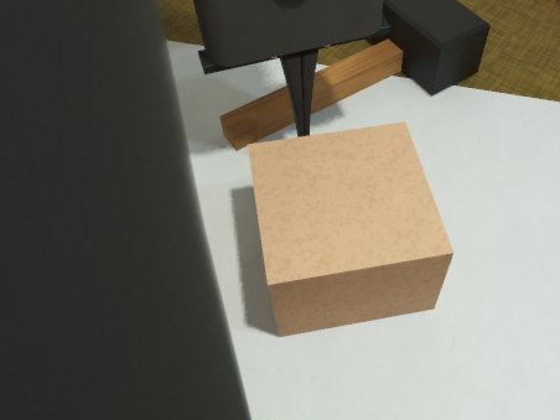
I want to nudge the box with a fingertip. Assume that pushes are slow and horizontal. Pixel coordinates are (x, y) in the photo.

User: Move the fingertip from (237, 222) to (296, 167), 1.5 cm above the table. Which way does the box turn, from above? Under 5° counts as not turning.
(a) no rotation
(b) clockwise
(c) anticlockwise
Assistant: b
